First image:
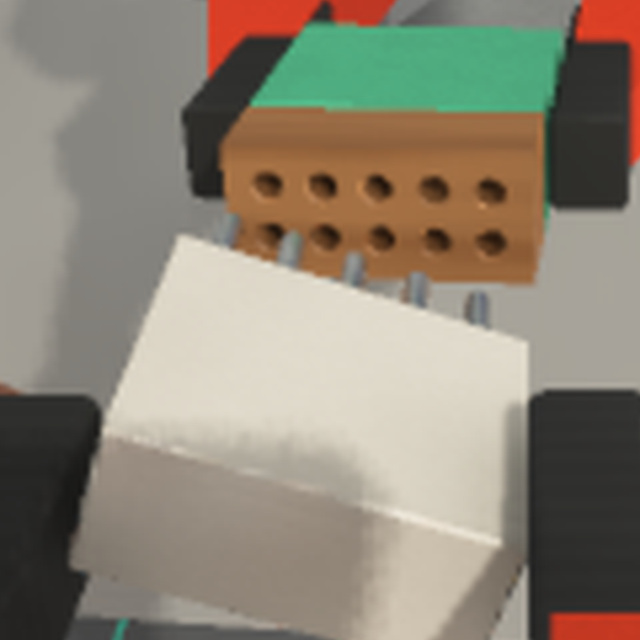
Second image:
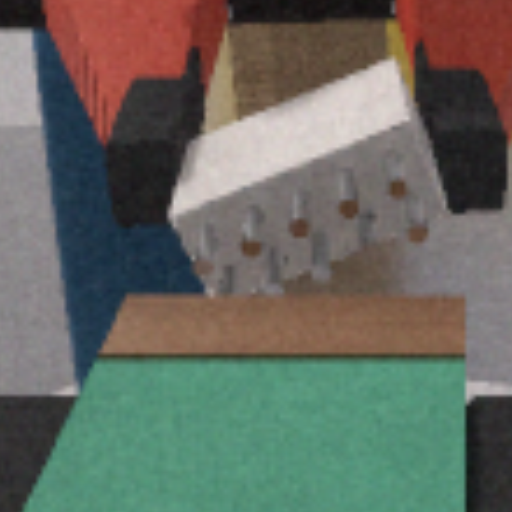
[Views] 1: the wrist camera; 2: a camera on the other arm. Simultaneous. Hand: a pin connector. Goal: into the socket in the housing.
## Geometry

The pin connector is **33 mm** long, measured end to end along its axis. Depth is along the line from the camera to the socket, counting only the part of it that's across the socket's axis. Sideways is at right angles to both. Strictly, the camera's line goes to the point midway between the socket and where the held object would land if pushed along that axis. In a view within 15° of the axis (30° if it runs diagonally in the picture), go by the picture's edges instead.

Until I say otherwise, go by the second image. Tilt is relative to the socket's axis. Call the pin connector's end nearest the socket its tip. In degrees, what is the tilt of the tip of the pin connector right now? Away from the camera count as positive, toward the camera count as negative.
-4°
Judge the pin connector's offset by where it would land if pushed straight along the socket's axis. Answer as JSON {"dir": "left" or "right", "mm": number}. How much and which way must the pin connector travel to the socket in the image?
{"dir": "right", "mm": 1.3}
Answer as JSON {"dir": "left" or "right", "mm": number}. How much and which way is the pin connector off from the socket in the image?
{"dir": "left", "mm": 1.3}
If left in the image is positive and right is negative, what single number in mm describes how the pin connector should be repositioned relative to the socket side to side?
-1.3 mm
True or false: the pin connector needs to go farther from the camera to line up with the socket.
True
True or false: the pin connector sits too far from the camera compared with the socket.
False
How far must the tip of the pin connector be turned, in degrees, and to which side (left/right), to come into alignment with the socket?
5 degrees, left
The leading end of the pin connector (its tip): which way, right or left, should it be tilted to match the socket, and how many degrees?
Left, 5°
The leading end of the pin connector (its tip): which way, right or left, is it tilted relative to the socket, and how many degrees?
Right, 5°
